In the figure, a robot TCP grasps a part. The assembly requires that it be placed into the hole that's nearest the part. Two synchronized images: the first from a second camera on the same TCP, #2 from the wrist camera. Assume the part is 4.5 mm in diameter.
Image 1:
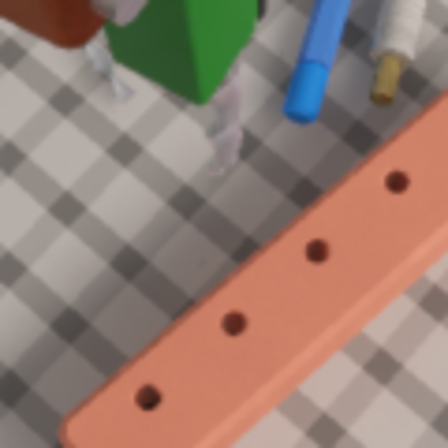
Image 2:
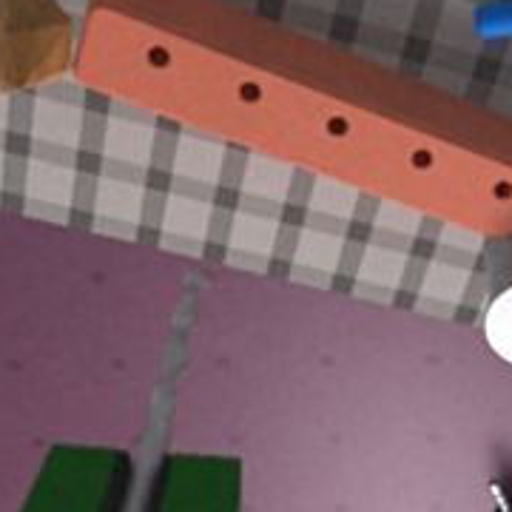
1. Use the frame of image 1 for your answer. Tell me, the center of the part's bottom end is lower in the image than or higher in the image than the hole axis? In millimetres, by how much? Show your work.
Leading end at (222, 163), hole at (233, 322)
Gap along the axis ≈ 75.0 mm
Pushed straight in, it lands at (225, 317)
Its miss has a component of 4.7 px up in the image
Scale that way ≈ 5.29 px/mm
Offset = 4.7 / 5.29 = 0.9 mm
So: Higher, 0.9 mm

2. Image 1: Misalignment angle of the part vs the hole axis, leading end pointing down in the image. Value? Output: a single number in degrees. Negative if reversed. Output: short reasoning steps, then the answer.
Leading end at (222, 163)
20 mm back along its center line: (222, 94)
If it were straight, that would be at (221, 94)
The difference has a component of 0.3 px up in the image
At about 8.24 px/mm, that's 0.3 / 8.24 = 0.0 mm
Its back end leans asin(0.0 / 20) = 0° that way
So: 0

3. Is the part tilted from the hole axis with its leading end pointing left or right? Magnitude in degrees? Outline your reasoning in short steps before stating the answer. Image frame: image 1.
Leading end at (222, 163)
20 mm back along its center line: (222, 94)
If it were straight, that would be at (221, 94)
The difference has a component of 0.5 px right
At about 9.15 px/mm, that's 0.5 / 9.15 = 0.1 mm
Its back end leans asin(0.1 / 20) = 0° that way
So: 0°
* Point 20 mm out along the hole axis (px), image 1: (233, 292)
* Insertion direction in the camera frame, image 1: [-0.03, 0.28, 0.96]
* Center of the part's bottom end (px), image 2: (198, 277)
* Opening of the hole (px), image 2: (249, 92)
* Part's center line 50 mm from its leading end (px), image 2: (143, 481)
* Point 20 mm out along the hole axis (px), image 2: (238, 134)
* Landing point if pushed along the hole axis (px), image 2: (250, 85)
